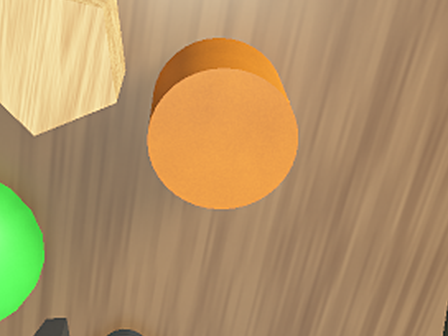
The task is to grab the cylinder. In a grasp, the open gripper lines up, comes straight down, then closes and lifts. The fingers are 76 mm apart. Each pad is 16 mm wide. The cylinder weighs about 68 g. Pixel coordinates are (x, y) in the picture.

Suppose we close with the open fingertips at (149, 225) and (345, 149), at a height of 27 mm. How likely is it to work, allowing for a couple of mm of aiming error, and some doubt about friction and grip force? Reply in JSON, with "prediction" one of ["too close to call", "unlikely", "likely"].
{"prediction": "unlikely"}
